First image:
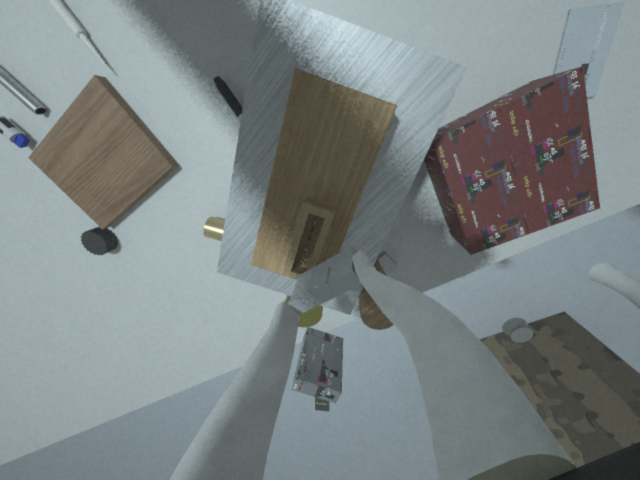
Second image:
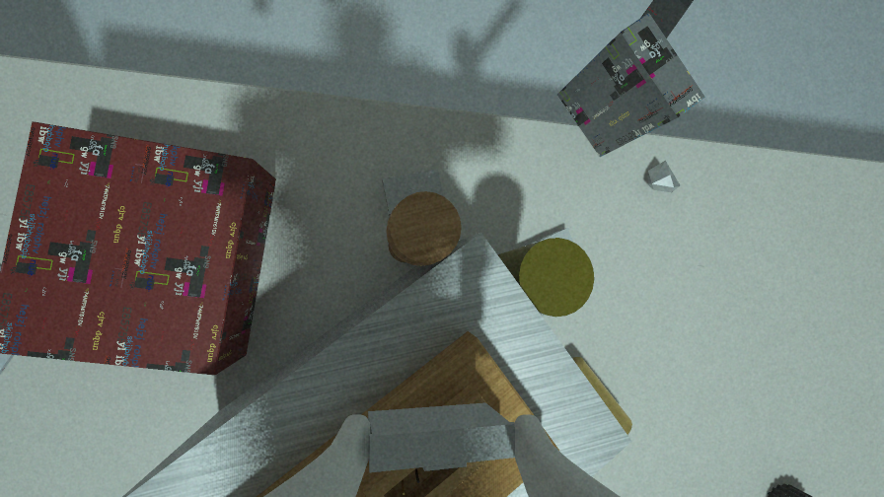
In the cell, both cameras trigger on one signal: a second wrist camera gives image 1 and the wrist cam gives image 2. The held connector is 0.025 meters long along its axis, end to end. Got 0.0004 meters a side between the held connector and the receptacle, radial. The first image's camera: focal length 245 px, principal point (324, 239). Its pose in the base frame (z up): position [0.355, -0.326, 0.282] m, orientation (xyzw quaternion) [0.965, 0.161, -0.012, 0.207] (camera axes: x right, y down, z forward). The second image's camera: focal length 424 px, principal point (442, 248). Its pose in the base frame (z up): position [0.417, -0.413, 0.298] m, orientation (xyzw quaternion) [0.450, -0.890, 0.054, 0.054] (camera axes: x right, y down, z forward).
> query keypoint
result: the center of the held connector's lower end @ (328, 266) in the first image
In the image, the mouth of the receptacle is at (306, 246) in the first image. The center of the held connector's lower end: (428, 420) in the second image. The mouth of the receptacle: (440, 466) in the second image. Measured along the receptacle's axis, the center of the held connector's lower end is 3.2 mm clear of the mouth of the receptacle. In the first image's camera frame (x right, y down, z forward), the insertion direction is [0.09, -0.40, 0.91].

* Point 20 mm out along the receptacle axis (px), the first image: (300, 263)
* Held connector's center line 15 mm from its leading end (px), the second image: (438, 435)
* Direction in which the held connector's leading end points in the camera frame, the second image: [-0.22, 0.10, 0.97]
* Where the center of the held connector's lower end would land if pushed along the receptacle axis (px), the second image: (427, 416)
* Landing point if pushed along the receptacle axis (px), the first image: (328, 263)
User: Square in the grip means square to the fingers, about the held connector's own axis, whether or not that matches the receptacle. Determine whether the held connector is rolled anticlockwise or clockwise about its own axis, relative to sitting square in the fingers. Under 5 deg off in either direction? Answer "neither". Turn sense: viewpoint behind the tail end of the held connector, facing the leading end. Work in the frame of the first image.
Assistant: neither
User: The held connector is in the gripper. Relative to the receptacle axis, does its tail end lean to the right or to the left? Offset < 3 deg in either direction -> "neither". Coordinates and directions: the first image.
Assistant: neither
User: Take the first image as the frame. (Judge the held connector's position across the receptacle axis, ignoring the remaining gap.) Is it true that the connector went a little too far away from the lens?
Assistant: Yes
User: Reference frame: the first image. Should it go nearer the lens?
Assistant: Yes
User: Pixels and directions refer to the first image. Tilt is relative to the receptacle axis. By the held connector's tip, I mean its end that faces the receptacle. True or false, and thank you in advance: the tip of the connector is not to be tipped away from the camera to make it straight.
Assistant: False
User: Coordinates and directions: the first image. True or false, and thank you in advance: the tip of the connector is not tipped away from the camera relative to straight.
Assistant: True
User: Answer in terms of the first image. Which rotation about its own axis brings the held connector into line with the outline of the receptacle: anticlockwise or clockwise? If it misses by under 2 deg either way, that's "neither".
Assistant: Anticlockwise
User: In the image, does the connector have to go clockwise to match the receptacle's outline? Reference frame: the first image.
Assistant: No.
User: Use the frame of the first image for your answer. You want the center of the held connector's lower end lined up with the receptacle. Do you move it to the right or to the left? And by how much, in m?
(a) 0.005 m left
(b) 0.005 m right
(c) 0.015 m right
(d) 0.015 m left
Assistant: d
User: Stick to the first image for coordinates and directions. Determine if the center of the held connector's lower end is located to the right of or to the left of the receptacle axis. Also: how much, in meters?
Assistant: 0.015 m right
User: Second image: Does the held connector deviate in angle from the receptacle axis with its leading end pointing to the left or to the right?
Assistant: Left
